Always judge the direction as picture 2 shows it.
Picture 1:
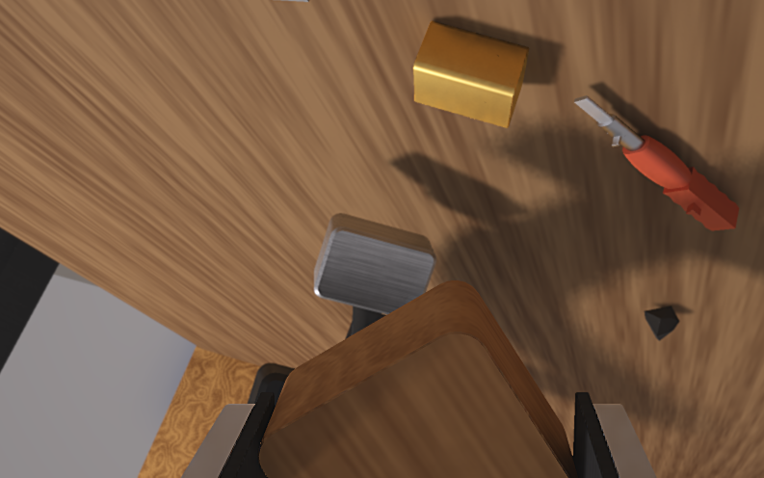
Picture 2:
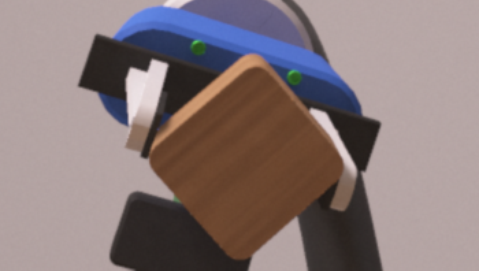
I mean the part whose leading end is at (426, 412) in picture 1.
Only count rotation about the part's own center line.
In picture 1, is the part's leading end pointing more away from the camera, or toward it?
away

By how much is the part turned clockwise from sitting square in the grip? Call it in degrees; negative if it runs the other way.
31

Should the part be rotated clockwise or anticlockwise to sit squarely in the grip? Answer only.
anticlockwise
